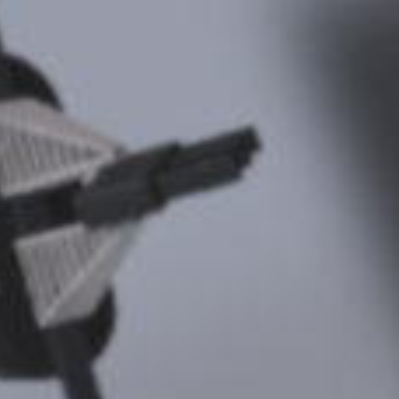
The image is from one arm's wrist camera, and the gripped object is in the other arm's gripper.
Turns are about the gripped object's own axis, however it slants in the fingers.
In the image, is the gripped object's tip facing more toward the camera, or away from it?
Toward
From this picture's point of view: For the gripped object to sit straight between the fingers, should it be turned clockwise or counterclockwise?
Clockwise
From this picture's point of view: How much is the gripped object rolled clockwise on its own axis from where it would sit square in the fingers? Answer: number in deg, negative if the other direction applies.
-19
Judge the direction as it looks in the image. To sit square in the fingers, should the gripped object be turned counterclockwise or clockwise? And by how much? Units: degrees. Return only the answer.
19° clockwise
